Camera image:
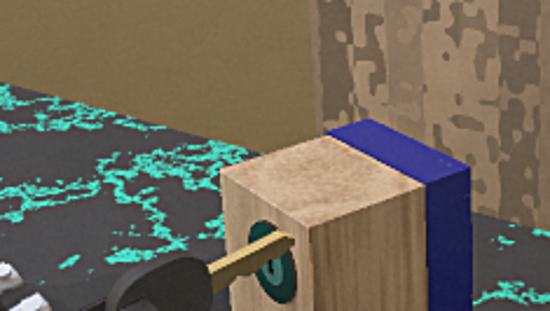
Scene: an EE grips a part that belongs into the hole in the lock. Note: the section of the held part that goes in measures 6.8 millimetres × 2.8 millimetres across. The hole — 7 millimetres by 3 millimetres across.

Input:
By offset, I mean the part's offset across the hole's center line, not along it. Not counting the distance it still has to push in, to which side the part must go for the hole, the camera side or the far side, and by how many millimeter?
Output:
To the far side, 32.3 mm.

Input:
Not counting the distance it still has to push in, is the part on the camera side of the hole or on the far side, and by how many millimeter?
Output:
On the camera side, 32.3 mm.

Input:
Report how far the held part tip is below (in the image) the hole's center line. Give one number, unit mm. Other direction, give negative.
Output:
-3.9

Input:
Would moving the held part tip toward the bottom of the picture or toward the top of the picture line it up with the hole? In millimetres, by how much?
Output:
Down, 3.9 mm

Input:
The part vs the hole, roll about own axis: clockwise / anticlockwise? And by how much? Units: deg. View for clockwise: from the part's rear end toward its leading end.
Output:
Can't tell exactly from this view: probably between 16.0° clockwise and 24.0° anticlockwise. A closer look or another angle would help.

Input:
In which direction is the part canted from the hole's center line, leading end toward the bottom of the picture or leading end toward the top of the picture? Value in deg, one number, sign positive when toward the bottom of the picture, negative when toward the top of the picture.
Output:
-6.3

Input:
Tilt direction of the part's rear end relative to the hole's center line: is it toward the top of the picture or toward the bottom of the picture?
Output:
Down

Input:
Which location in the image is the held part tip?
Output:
(291, 238)

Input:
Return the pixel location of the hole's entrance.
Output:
(270, 262)

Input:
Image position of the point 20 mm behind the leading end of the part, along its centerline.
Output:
(223, 274)

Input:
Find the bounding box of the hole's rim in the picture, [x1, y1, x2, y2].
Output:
[266, 249, 273, 276]

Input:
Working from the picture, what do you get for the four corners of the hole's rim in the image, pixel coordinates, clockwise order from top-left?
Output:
(266, 249), (272, 253), (273, 276), (268, 272)

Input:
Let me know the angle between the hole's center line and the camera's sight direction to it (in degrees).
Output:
64.6°

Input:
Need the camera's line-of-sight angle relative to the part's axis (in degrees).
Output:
63.5°

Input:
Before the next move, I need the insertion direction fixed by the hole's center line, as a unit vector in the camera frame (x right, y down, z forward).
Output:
[0.77, -0.21, 0.60]

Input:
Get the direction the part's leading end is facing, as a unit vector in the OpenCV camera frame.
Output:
[0.73, -0.32, 0.60]

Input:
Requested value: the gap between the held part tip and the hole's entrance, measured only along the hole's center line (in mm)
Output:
7.8 mm

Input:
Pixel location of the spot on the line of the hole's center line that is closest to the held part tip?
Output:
(245, 272)

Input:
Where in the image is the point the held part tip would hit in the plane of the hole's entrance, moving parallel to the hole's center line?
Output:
(317, 229)
